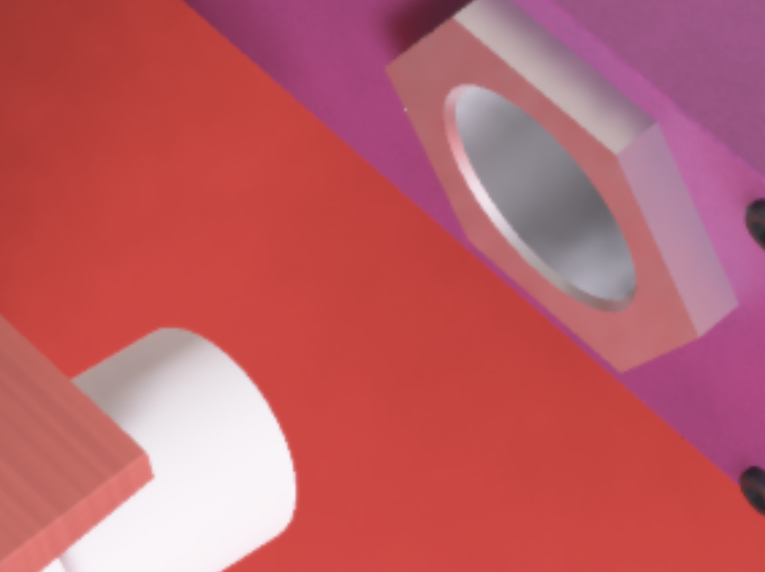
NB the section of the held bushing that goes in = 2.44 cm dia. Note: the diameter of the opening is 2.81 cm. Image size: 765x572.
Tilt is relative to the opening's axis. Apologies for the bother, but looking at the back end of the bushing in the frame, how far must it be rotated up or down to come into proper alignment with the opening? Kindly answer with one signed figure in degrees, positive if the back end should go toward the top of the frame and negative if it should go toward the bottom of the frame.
-6°

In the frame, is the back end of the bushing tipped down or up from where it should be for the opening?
up

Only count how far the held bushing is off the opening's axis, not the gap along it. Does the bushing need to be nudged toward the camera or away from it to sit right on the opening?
Away from it

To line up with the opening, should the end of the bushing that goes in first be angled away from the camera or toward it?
toward

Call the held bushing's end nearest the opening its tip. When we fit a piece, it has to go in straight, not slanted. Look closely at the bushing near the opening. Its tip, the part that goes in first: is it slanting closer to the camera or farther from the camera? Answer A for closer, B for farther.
B

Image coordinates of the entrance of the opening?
(538, 199)

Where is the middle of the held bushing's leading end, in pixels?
(213, 434)

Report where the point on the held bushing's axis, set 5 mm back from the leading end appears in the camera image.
(177, 456)

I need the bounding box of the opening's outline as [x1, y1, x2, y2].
[449, 93, 629, 305]

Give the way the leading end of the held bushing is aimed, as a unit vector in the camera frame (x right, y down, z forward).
[0.66, -0.42, 0.62]

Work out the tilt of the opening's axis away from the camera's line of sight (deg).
68°

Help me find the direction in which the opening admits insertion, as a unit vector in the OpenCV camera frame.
[0.70, -0.58, 0.42]

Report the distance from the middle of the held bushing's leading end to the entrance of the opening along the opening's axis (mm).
44.7 mm

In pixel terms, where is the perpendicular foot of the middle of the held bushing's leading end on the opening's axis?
(222, 452)

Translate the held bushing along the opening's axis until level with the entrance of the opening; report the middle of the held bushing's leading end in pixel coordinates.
(531, 181)
